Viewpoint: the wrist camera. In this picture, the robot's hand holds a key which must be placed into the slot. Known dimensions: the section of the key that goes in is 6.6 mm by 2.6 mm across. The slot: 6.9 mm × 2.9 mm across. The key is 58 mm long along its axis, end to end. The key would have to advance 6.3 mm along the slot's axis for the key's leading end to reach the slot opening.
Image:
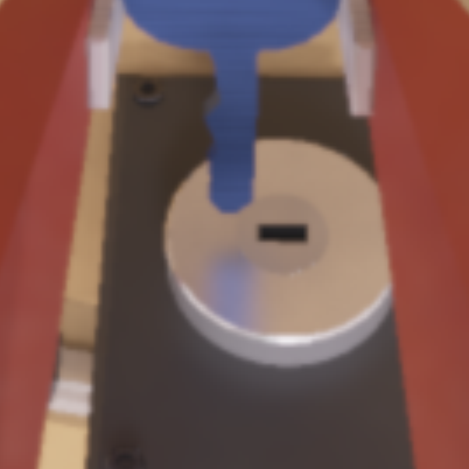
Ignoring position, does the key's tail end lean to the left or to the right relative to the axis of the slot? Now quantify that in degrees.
right, 1°
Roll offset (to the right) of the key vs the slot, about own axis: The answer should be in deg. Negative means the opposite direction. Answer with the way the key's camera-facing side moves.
0
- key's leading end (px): (228, 205)
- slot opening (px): (282, 233)
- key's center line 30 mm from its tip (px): (229, 58)
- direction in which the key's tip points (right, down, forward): [0.05, 0.74, 0.67]
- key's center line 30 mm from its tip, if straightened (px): (227, 60)
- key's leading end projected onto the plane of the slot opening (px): (228, 231)
